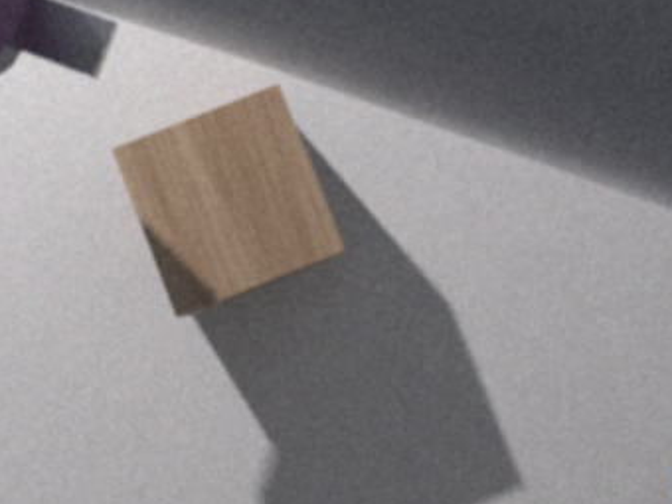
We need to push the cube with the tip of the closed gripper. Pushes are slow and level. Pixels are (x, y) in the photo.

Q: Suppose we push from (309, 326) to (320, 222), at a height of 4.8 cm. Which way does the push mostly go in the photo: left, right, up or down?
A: up

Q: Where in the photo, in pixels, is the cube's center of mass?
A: (233, 205)

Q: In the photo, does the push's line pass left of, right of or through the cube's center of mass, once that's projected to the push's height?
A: Right of it

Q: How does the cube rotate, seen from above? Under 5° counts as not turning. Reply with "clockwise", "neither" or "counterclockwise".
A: counterclockwise
